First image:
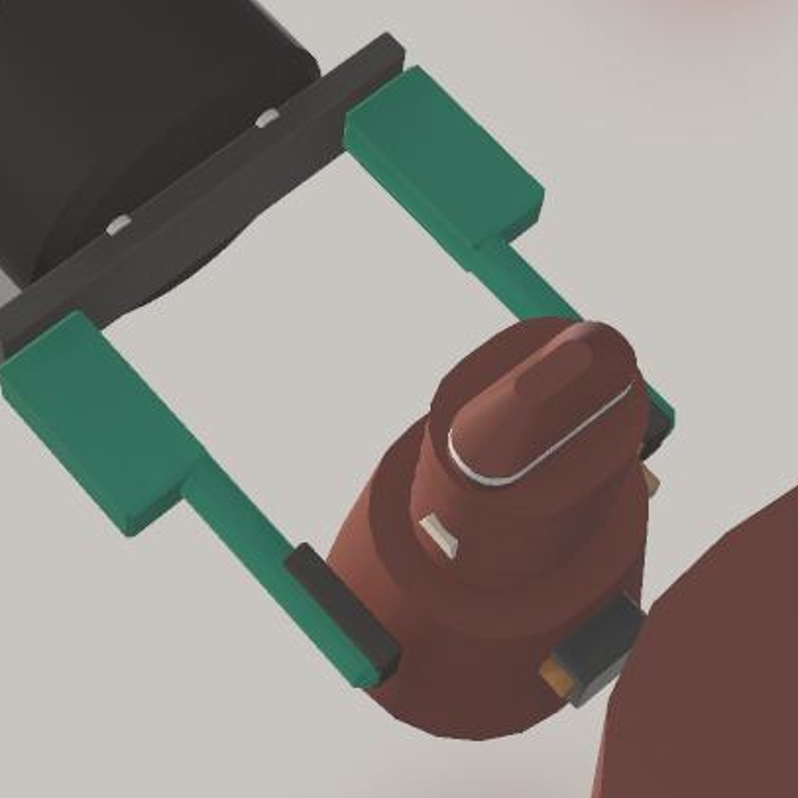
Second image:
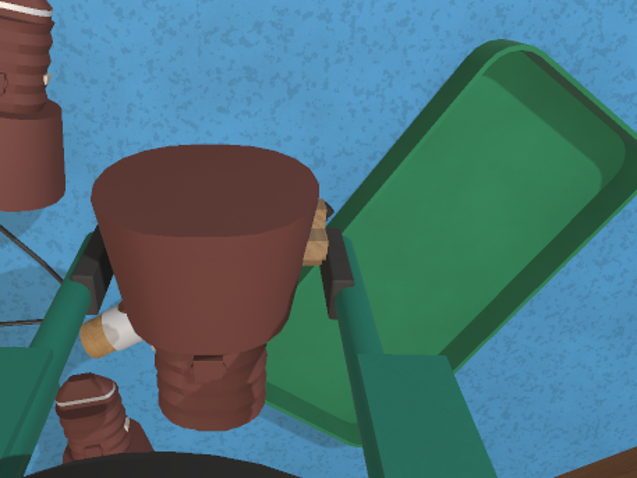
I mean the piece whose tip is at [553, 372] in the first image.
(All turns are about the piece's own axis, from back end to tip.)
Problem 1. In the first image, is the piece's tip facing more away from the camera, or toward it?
Toward
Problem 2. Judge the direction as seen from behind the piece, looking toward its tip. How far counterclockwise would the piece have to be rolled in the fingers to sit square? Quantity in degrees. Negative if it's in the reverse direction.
-2
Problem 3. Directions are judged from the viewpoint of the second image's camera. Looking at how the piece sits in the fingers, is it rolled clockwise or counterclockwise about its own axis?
Counterclockwise
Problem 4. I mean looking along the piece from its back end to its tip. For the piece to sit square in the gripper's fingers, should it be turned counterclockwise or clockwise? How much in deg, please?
Clockwise, 2 deg
